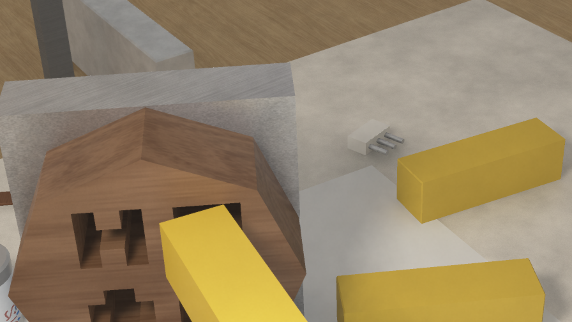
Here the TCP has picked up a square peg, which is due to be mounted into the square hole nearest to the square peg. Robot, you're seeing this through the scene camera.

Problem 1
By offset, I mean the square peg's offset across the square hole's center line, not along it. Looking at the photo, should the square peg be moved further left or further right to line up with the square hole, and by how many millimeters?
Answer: Further right, 8.9 mm

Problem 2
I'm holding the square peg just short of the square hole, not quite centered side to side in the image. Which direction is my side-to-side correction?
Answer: Rightward.

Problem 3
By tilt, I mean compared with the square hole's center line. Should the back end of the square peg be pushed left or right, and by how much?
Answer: Left, 21°

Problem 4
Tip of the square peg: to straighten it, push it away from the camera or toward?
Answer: Toward
